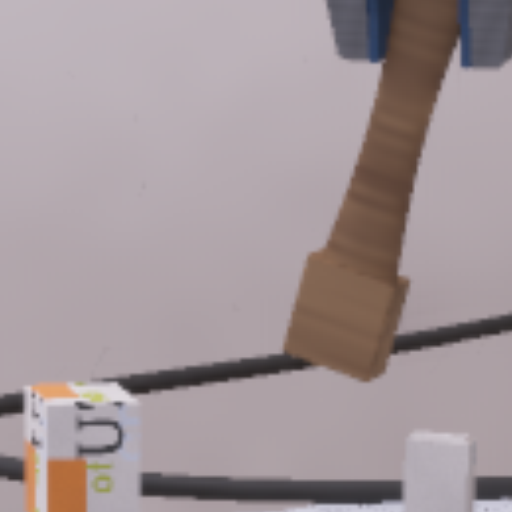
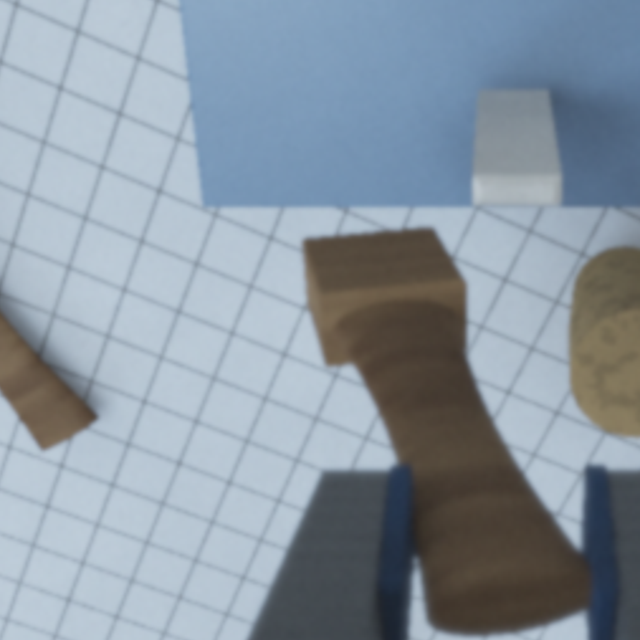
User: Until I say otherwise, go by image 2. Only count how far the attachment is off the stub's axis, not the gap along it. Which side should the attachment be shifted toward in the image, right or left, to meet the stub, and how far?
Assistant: Right, 21.0 mm
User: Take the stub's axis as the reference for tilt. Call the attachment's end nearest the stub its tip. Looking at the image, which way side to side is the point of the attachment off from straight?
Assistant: Left
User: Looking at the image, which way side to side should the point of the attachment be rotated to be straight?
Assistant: Right
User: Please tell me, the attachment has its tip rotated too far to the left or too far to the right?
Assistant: Too far to the left.
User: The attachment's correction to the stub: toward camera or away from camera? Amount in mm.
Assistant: Toward camera, 9.3 mm.
